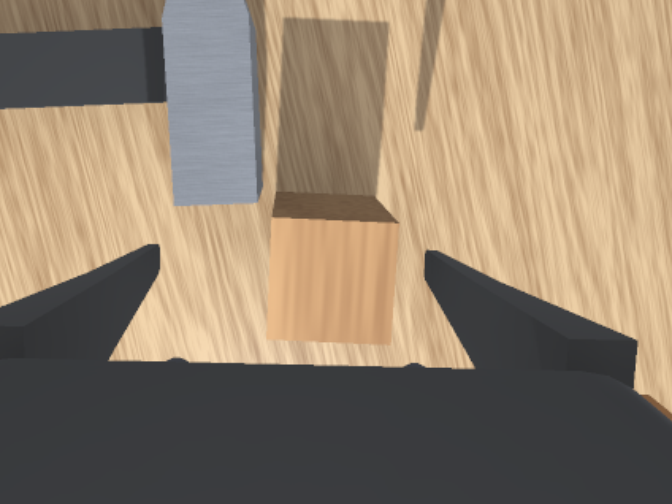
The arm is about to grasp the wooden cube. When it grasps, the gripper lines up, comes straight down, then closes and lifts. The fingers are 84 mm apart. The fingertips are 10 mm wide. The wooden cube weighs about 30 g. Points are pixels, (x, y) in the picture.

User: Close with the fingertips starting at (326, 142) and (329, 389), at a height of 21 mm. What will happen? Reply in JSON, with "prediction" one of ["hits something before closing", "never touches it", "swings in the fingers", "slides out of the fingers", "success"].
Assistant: {"prediction": "success"}
